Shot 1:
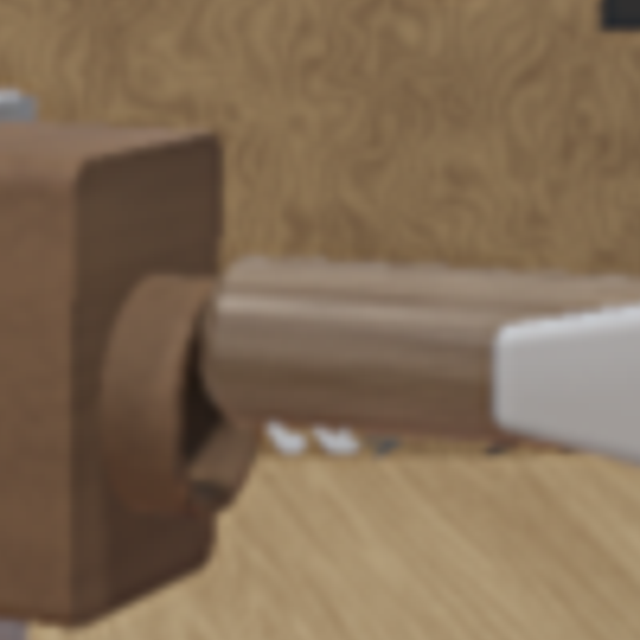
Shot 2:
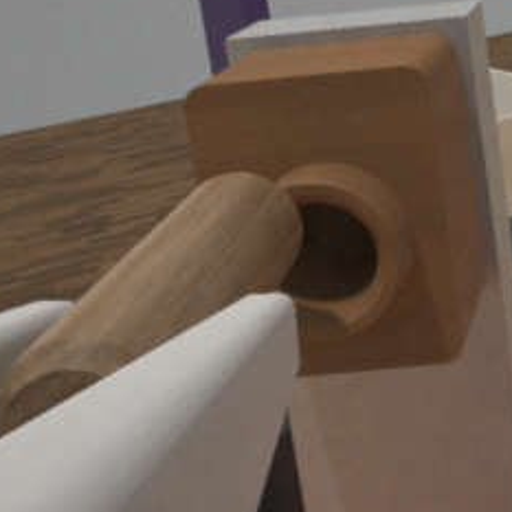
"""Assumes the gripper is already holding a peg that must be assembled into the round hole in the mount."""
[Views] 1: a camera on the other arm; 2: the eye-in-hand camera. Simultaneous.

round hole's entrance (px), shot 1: (222, 400)
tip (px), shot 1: (222, 338)
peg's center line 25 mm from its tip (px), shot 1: (472, 355)
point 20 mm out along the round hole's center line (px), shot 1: (409, 418)
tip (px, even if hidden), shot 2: (245, 225)
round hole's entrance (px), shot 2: (316, 262)
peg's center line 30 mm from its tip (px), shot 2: (164, 323)
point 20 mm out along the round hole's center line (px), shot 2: (267, 329)
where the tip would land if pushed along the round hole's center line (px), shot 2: (253, 216)
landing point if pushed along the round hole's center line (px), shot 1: (192, 336)
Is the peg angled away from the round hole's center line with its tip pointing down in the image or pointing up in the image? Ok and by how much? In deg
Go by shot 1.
down, 1°
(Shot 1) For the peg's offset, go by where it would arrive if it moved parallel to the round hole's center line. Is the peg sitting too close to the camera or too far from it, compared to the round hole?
Too close
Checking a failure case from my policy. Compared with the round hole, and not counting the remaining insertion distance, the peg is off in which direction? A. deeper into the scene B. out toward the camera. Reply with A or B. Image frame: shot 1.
B
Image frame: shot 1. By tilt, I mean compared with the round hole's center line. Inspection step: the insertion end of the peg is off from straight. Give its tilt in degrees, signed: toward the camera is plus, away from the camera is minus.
4°
